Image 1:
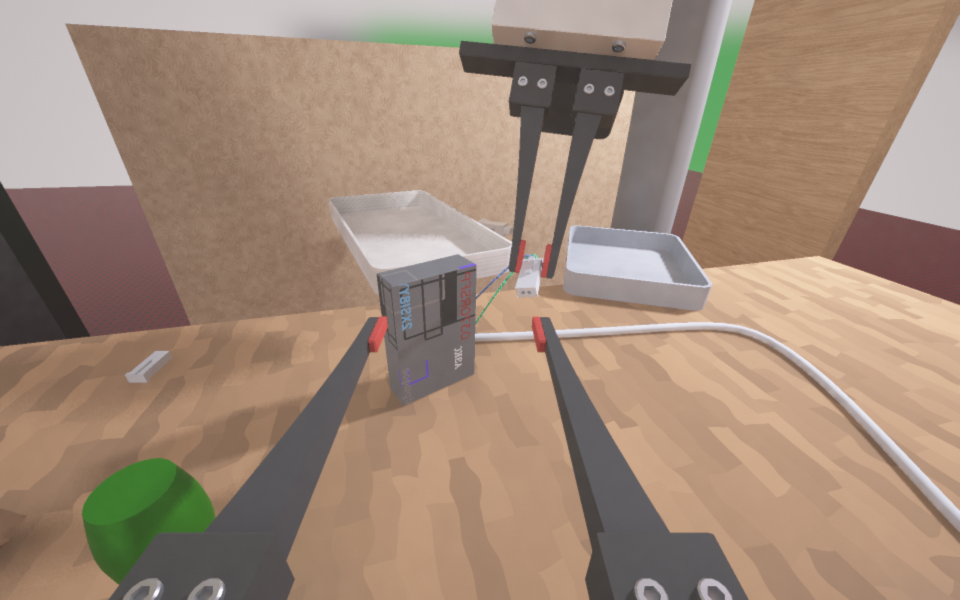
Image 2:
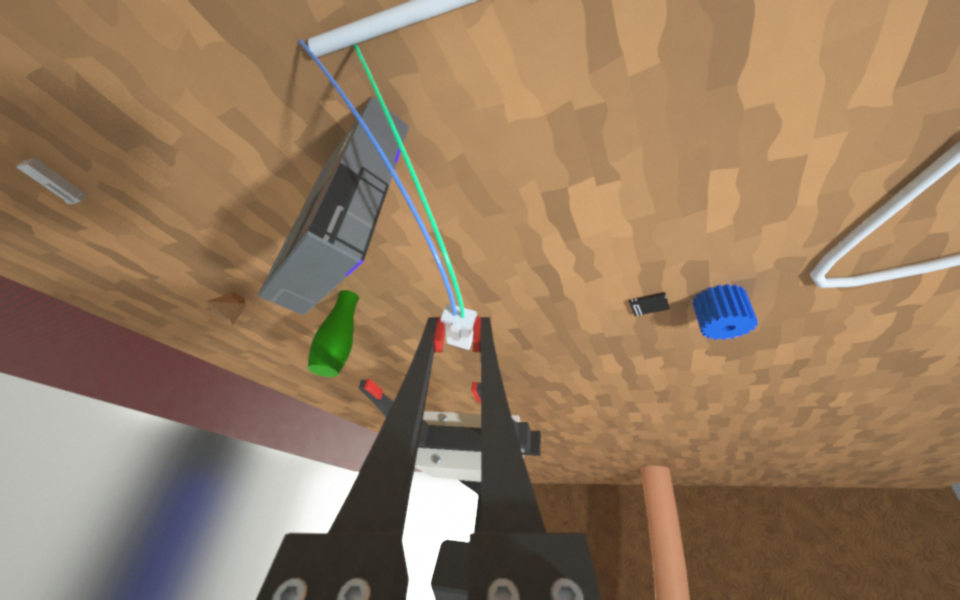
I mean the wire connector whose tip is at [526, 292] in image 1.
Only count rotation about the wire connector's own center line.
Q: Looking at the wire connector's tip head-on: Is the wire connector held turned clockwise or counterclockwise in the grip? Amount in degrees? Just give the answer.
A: 17° counterclockwise
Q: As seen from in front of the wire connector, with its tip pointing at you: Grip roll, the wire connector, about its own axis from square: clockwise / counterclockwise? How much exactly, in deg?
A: 17° counterclockwise
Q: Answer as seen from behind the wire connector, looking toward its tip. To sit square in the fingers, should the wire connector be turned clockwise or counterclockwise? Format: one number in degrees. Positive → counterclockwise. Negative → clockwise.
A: 17
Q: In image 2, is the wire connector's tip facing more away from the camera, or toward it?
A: away
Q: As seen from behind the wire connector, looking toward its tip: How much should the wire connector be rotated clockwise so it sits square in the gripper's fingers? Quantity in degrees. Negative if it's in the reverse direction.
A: -17
